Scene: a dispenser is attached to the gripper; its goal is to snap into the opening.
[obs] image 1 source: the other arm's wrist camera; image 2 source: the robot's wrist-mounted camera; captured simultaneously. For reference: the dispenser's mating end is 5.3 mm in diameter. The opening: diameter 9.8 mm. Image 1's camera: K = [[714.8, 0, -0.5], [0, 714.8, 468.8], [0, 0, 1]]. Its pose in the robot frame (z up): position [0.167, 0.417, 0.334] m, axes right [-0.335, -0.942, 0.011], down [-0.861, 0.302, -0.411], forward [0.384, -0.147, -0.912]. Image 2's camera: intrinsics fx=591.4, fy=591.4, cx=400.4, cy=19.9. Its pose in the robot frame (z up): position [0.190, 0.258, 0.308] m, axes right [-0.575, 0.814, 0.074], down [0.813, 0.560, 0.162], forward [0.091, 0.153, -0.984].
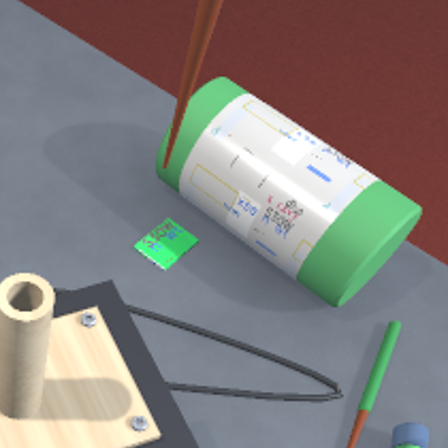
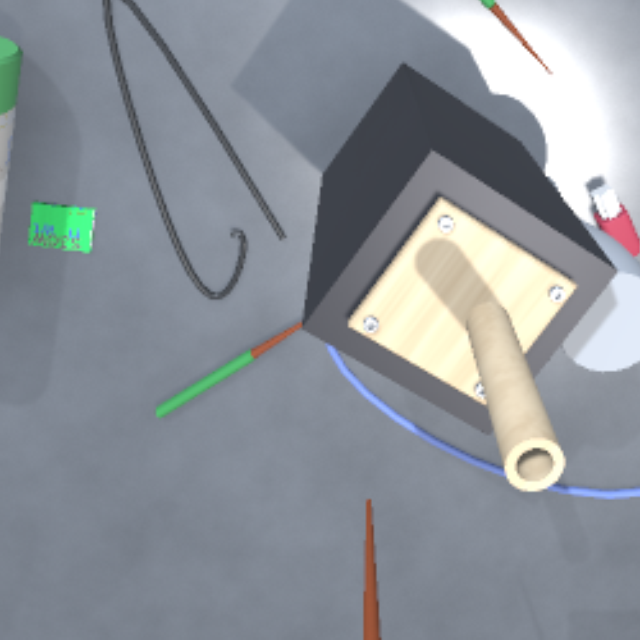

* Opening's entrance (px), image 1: (25, 296)
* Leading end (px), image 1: (164, 167)
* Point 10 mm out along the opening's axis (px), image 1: (27, 271)
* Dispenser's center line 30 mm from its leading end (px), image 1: (195, 56)
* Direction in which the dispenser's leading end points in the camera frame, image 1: [-0.01, 0.41, 0.91]
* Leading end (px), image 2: (368, 500)
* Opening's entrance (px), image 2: (534, 465)
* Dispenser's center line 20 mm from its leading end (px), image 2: (371, 608)
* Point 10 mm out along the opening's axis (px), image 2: (547, 503)
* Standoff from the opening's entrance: 18.0 mm
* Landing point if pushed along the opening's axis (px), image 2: (367, 429)
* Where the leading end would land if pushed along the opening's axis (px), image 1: (150, 219)

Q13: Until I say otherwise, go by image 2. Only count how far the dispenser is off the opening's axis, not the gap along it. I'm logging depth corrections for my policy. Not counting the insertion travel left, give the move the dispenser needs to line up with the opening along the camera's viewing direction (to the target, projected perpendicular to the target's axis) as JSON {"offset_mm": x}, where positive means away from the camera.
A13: {"offset_mm": 20.2}

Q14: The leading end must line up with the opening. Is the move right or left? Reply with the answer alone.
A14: Right

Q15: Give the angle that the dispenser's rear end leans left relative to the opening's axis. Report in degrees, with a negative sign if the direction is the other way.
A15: 0.0

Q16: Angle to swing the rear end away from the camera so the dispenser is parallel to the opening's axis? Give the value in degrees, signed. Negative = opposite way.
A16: 0.0

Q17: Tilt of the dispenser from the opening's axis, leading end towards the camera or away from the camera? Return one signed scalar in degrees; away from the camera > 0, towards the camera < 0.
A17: 0.0

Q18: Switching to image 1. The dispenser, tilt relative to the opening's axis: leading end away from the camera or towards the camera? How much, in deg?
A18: 0.0 degrees

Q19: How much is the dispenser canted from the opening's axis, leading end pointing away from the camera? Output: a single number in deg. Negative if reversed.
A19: 0.0
